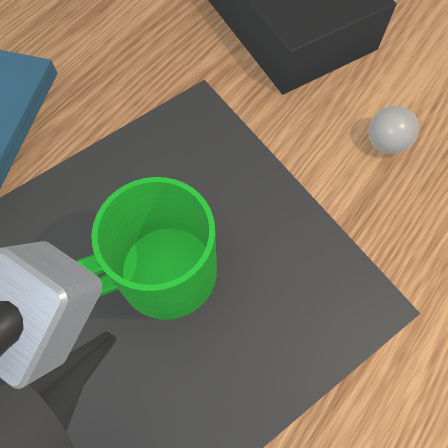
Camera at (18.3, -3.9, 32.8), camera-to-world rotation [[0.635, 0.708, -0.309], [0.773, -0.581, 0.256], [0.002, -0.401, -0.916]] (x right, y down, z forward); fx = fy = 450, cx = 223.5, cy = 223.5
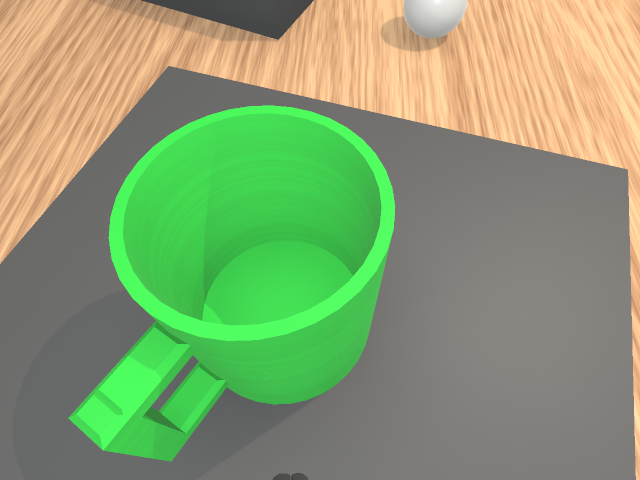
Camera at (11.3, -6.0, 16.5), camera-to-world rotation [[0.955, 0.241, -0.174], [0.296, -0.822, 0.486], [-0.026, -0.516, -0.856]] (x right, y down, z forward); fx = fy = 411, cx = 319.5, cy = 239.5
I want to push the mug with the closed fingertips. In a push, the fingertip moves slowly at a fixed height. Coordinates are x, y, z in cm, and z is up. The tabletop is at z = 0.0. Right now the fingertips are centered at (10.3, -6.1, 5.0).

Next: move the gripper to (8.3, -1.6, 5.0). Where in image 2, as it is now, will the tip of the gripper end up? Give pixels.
(278, 292)

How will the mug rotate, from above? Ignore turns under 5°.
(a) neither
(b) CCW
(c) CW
b

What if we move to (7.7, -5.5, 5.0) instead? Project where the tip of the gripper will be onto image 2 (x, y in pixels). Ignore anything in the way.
(207, 419)

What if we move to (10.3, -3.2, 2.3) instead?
(326, 385)

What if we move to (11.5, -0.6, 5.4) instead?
(391, 285)

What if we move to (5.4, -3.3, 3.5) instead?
(182, 334)

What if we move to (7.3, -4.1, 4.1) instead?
(222, 369)
